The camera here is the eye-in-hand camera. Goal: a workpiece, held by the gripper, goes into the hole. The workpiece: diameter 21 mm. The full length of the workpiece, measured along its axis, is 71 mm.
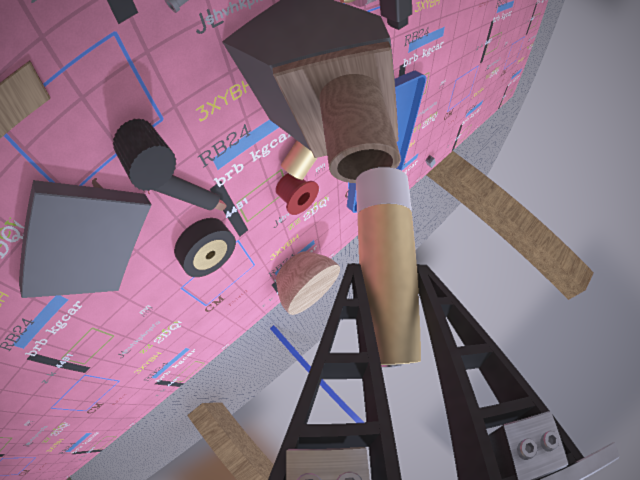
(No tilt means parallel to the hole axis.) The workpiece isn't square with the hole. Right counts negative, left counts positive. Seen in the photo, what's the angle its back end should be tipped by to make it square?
-6°

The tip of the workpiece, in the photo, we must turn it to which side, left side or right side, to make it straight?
left

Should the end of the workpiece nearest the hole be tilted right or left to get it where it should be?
left

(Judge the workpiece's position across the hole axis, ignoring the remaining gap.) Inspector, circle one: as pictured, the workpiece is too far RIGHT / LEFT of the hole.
Right

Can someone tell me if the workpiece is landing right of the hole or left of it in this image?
It's landing right of it.

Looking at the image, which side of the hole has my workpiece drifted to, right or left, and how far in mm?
Right, 5 mm

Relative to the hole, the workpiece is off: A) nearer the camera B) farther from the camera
B

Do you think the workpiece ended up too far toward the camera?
No
